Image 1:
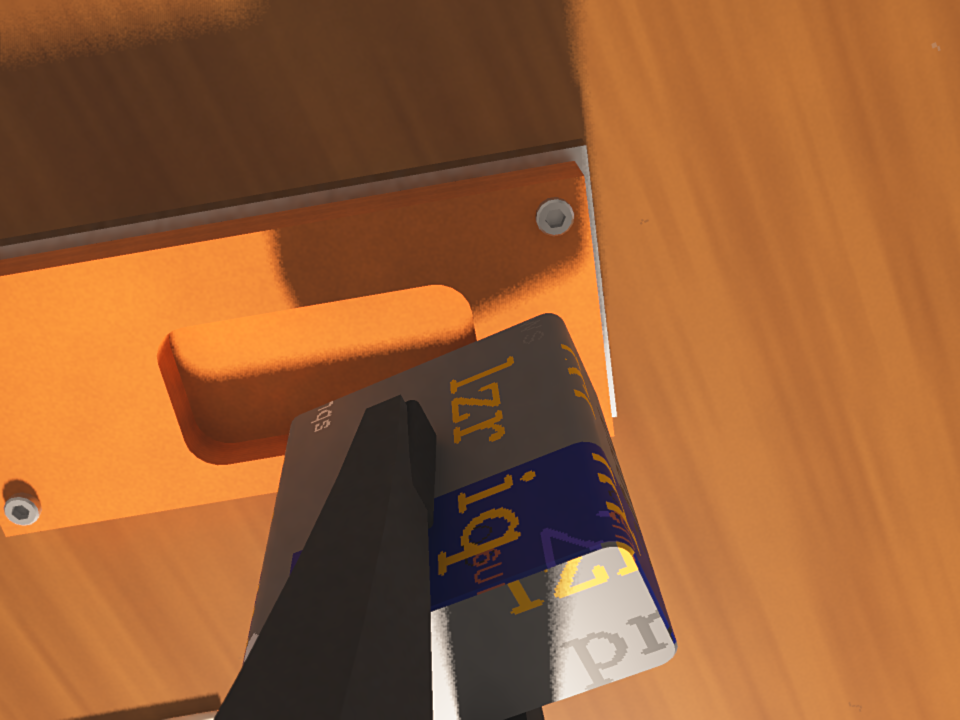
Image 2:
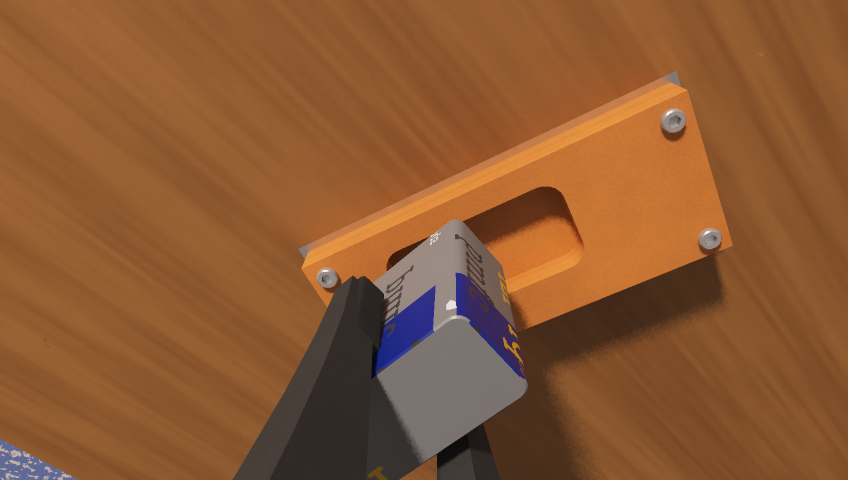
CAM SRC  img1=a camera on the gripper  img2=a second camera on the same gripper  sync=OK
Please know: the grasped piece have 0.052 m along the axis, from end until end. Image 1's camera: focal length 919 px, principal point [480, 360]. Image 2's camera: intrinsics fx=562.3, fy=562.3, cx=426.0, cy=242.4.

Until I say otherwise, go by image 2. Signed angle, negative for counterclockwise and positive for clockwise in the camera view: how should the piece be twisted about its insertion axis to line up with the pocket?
15°
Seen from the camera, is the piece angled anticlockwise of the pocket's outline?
Yes
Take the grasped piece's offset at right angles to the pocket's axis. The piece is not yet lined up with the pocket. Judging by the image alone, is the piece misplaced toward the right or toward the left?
Toward the left
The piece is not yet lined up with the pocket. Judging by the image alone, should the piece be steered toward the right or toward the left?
Toward the right
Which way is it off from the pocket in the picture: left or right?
Left
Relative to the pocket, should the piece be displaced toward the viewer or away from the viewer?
Toward the viewer
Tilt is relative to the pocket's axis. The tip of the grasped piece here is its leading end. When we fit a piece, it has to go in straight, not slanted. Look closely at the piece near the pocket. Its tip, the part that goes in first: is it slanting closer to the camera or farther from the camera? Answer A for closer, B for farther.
B
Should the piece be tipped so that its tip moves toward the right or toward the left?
Its tip should move toward the left.
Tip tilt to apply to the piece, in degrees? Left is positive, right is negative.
+2°
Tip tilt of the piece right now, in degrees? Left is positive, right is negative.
-2°
